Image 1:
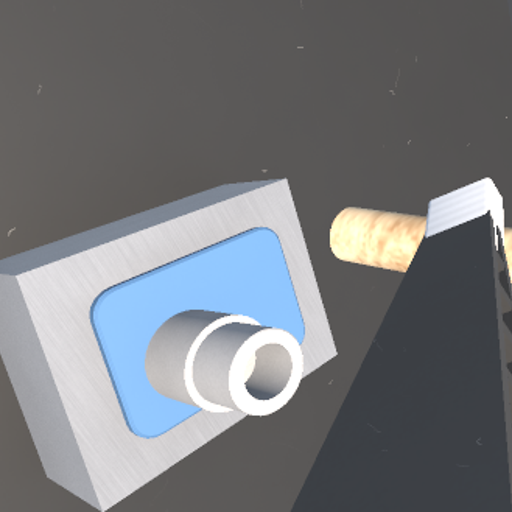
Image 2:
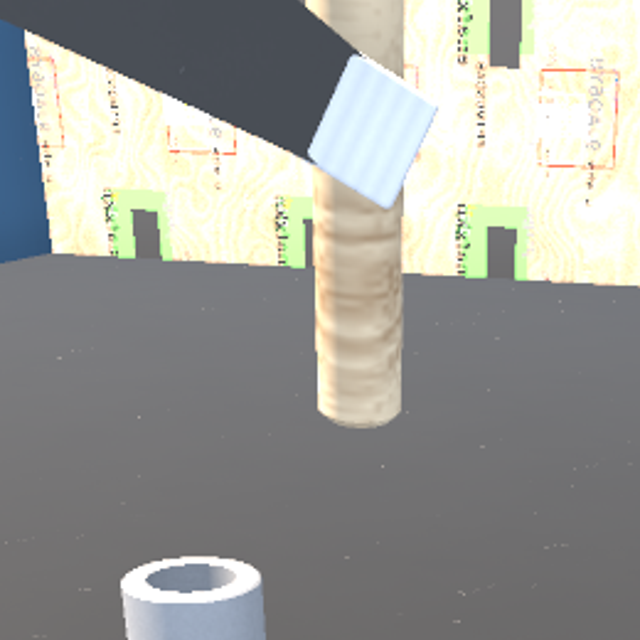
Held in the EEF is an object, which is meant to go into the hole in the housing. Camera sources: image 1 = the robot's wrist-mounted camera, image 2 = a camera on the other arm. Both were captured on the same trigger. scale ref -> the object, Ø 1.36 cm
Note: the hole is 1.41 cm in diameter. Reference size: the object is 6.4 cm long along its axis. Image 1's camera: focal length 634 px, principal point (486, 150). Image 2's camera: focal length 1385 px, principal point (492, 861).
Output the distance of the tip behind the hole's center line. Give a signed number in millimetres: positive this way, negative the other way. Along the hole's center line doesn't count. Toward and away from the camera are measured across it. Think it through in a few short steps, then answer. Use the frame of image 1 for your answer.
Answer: Image 1: tip at (345, 233), hole at (268, 371)
Image 2: tip at (360, 415), hole at (191, 577)
Let g be the gap along the axis, d the offset away from image 1's camera, and s the offset downward in image 1
s ≈ -36.0 mm
In image 1 it looks 7.7 mm out along the axis: 0.57 g + 0.81 d + 0.14 s = 7.7
In image 2 it looks 25.0 mm out along the axis: 0.95 g - 0.25 d - 0.19 s = 25.0
Solving: g = 19.6 mm, d = 1.9 mm
=> 1.9
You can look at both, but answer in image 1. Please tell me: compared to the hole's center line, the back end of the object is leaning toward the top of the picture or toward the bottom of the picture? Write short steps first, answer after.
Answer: Tip at (345, 233)
30 mm back along its center line: (440, 248)
If it were straight, that would be at (431, 232)
The difference has a component of 13.5 px toward the bottom of the picture
At about 4.39 px/mm, that's 13.5 / 4.39 = 3.1 mm
Its back end leans asin(3.1 / 30) = 6° that way, so its tip points toward the top of the picture
=> Down
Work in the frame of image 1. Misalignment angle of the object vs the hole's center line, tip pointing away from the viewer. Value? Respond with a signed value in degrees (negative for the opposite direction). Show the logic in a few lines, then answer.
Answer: Tip at (345, 233)
30 mm back along its center line: (440, 248)
If it were straight, that would be at (431, 232)
The difference has a component of 11.8 px away from the viewer
At about 3.01 px/mm, that's 11.8 / 3.01 = 3.9 mm
Its back end leans asin(3.9 / 30) = 7° that way, so its tip points toward the viewer
=> -7
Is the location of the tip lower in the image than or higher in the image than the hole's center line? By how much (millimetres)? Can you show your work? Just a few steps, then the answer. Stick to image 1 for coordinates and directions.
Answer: Tip at (345, 233), hole at (268, 371)
Gap along the axis ≈ 19.7 mm
Pushed straight in, it lands at (299, 233)
Its miss has a component of 140.4 px toward the top of the picture
Scale that way ≈ 3.9 px/mm
Offset = 140.4 / 3.9 = 36.0 mm
=> Higher, 36.0 mm
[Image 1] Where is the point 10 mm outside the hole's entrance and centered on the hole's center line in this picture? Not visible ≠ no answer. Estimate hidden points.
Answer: (292, 376)
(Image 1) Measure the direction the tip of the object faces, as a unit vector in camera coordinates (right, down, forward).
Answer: [-0.84, -0.05, 0.53]
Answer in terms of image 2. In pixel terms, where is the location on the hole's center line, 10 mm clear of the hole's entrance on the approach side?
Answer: (185, 514)
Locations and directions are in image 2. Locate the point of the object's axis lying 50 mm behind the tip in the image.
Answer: (356, 74)
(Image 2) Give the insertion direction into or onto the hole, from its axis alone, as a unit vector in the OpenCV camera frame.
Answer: [-0.02, 0.87, 0.50]
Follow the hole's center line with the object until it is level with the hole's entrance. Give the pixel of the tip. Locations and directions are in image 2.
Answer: (363, 531)
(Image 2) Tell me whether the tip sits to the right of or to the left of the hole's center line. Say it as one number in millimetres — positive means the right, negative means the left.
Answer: 28.4
